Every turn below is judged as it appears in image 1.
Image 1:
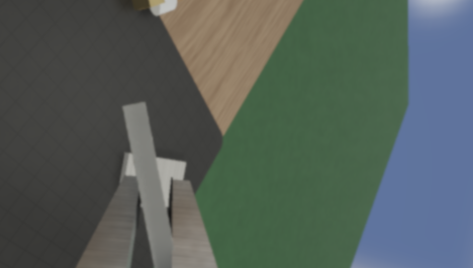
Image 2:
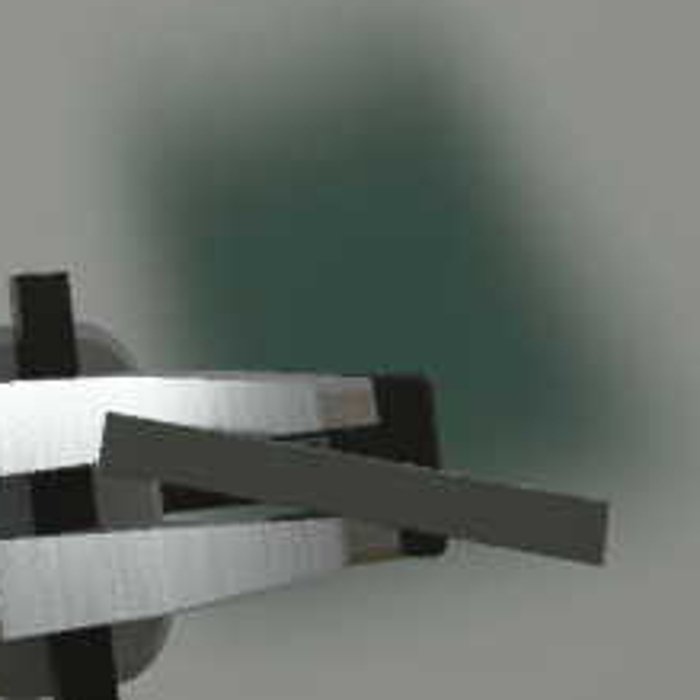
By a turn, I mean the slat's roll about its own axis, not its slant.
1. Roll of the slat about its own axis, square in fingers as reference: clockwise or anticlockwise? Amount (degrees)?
anticlockwise, 16°
